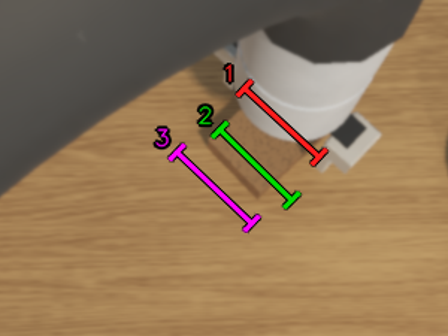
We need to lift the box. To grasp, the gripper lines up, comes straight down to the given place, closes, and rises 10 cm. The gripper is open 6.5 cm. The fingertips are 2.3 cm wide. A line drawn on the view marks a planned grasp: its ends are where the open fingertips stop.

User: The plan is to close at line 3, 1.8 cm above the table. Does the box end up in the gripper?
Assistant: No
